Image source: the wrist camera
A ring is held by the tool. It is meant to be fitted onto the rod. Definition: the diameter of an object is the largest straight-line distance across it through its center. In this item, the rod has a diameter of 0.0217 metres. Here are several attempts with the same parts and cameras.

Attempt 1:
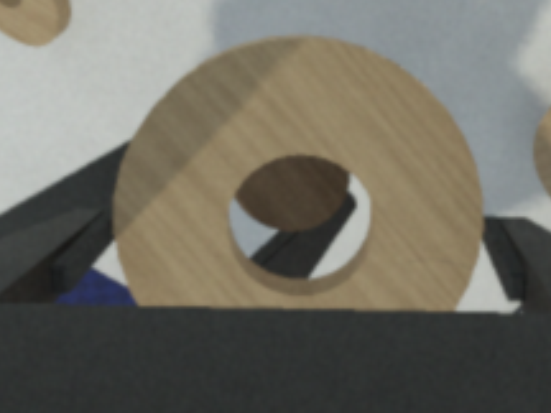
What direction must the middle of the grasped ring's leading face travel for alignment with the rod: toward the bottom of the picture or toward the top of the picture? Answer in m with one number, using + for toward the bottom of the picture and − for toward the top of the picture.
-0.0041
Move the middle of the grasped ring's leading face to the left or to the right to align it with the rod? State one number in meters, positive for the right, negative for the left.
-0.0026
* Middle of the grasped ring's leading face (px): (300, 213)

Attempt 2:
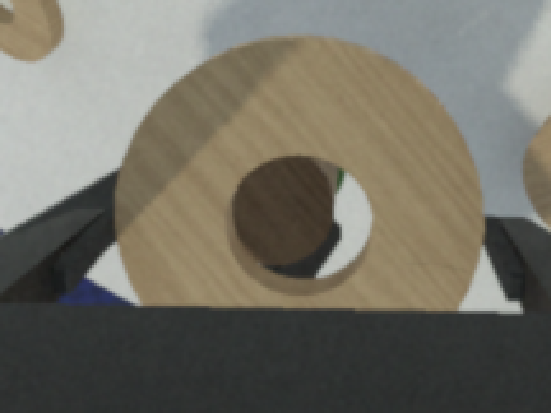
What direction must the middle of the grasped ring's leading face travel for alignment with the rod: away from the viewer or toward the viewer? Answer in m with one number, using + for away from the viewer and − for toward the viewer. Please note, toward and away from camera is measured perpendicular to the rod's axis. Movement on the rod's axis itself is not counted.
+0.0034
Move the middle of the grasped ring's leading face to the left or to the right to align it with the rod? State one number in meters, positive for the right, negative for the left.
-0.0051
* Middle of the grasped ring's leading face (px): (302, 213)

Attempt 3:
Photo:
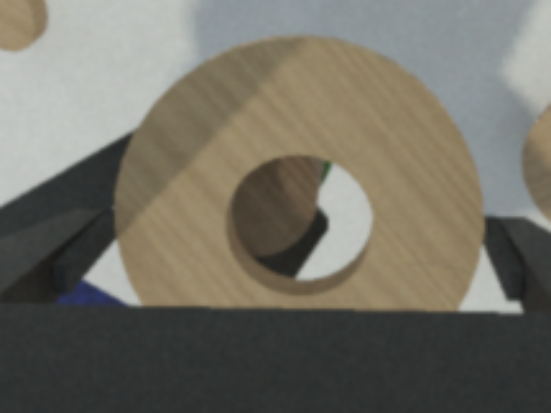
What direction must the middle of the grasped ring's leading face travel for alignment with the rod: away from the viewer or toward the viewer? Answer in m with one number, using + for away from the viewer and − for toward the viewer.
-0.0004
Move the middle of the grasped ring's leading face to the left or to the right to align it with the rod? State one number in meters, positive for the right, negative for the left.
-0.0088
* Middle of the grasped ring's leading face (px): (302, 213)

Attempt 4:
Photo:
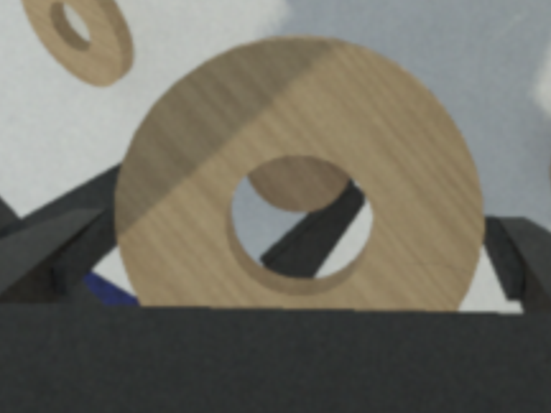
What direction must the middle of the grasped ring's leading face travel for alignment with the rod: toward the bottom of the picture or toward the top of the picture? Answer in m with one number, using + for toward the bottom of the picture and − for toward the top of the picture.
-0.0049
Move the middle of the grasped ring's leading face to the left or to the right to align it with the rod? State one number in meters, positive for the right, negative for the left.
-0.0051
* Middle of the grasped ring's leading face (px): (302, 213)

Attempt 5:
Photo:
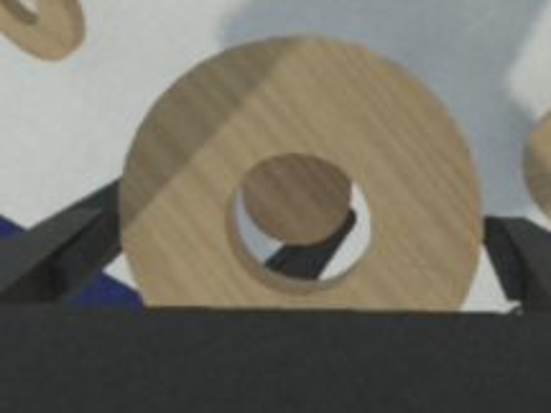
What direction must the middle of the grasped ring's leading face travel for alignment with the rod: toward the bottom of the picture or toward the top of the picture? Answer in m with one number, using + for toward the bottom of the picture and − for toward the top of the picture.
+0.0037
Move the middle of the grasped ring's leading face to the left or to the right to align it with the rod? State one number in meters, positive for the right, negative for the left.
-0.0032
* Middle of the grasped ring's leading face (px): (304, 213)

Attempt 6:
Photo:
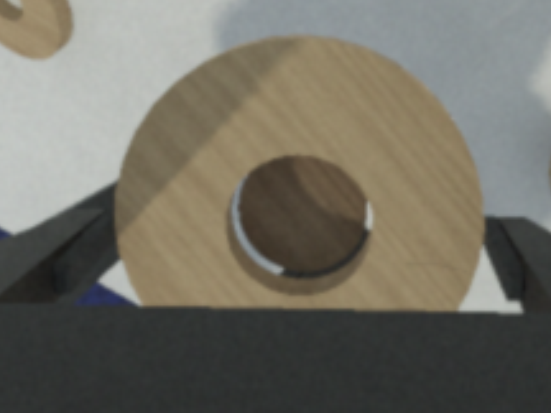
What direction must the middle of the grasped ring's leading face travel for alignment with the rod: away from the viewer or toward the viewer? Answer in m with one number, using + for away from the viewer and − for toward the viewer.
+0.0001
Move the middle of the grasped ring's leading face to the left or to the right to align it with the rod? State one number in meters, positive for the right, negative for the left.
-0.0001
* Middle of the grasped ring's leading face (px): (302, 213)

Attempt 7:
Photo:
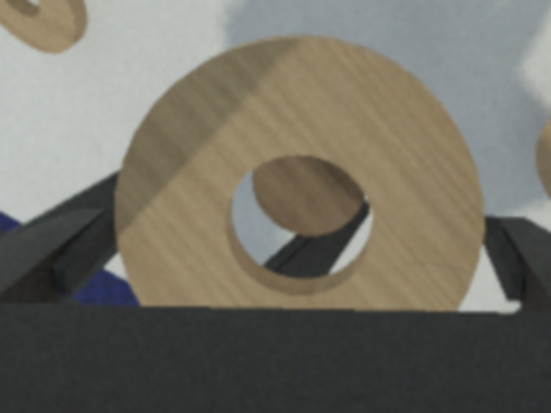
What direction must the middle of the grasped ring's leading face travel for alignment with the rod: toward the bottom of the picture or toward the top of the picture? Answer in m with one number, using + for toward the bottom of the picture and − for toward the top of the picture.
0.0000
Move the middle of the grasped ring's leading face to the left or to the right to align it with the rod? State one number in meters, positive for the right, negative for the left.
0.0000
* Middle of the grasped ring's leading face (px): (302, 213)

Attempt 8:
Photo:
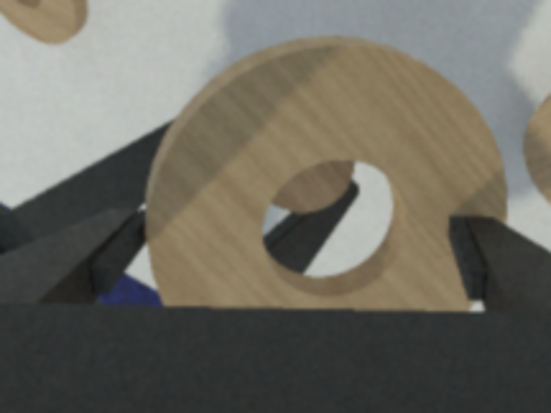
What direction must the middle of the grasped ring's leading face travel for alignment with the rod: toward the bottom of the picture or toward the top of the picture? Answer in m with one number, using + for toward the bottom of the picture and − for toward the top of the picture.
-0.0021
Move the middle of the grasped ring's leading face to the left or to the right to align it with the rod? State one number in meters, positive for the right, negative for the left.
-0.0059
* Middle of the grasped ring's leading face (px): (324, 212)
